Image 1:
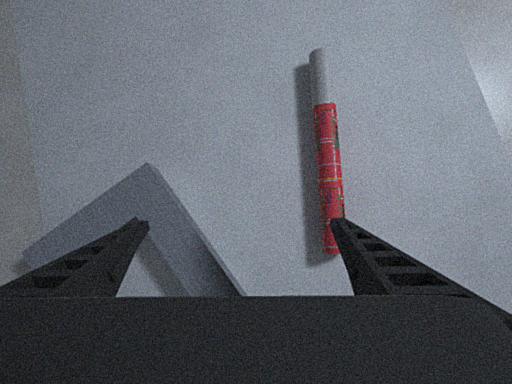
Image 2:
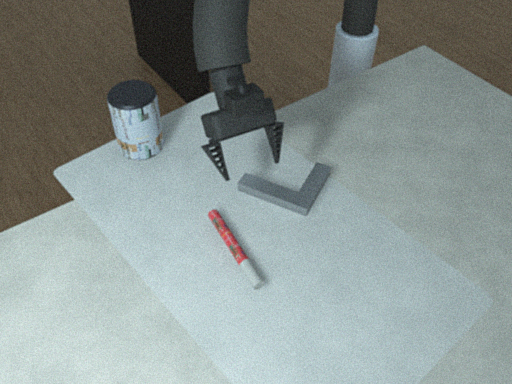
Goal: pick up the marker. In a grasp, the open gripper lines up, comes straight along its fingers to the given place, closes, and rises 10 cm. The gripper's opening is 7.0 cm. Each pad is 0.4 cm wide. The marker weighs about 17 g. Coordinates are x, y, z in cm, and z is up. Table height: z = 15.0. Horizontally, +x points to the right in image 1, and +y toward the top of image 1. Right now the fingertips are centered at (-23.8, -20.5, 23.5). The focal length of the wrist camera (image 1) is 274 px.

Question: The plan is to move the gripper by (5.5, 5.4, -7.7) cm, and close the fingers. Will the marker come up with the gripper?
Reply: Yes

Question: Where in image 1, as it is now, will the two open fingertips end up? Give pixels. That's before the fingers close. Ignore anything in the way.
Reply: (278, 147) and (380, 145)

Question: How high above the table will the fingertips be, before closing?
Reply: 0.8 cm

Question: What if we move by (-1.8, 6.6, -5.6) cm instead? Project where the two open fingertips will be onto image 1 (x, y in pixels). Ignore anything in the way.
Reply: (163, 120) and (275, 117)

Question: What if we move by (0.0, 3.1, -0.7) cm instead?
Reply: (160, 153) and (323, 149)

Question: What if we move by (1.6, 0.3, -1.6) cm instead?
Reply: (199, 218) and (357, 216)
